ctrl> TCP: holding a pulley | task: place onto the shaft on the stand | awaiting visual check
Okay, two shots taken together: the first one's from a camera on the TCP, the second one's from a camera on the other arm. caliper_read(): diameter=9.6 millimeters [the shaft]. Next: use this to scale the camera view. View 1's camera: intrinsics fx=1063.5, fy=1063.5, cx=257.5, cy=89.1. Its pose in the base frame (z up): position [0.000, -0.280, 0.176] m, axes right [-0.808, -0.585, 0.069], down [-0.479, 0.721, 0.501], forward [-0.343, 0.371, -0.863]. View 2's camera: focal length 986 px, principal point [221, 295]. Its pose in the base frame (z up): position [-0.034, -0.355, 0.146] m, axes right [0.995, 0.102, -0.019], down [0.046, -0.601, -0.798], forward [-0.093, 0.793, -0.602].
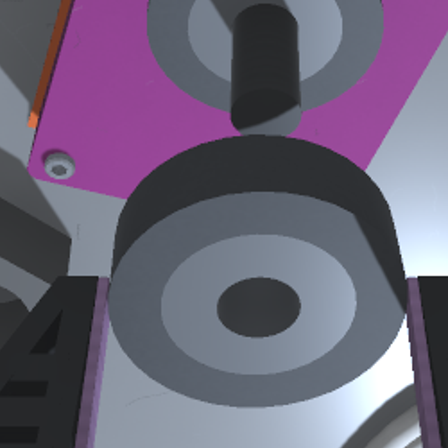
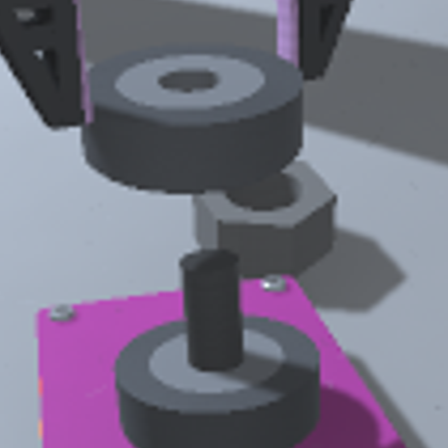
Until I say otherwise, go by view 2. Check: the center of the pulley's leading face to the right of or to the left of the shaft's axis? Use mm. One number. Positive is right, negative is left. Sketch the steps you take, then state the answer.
Leading end at [193, 147], shaft at [209, 260]
Gap along the axis ≈ 17.6 mm
Pushed straight on, it lands at [200, 248]
Its miss has a component of 7.6 px left
Scale that way ≈ 6.08 px/mm
Offset = 7.6 / 6.08 = 1.2 mm
=> -1.2

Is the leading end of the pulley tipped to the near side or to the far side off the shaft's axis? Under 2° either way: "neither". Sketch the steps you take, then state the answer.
If it were straight, the pulley would be seen about 74° from end-on
It's seen about 66° from end-on
Its tail end leans 74 - 66 = 8° to the near side, so its leading end points to the far side
=> Far side

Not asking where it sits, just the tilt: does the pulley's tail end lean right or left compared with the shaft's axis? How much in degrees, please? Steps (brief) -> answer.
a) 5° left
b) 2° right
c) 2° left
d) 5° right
Leading end at [193, 147]
10 mm back along its center line: [190, 87]
If it were straight, that would be at [188, 85]
The difference has a component of 1.9 px right
At about 6.47 px/mm, that's 1.9 / 6.47 = 0.3 mm
Its tail end leans asin(0.3 / 10) = 2° that way, so its leading end points left
=> b

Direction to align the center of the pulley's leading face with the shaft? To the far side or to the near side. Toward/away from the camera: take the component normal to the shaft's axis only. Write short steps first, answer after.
View 2: leading end at [193, 147], shaft at [209, 260]
View 1: leading end at [255, 243], shaft at [265, 115]
Let g be the gap along the axis, d the offset away from view 2's camera, and s the offset to the right in view 2
s ≈ -1.3 mm
In view 2 it looks 18.4 mm out along the axis: 0.92 g + 0.39 d = 18.4
In view 1 it looks -1.5 mm across the axis (right is positive): -0.47 d - 0.88 s = -1.5
Solving: g = 17.6 mm, d = 5.6 mm
=> Near side
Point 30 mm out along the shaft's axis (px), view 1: [267, 296]
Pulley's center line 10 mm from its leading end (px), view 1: [258, 300]
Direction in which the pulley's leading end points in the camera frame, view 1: [-0.04, -0.56, 0.83]
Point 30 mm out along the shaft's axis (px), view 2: [196, 77]
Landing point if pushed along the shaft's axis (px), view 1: [255, 144]
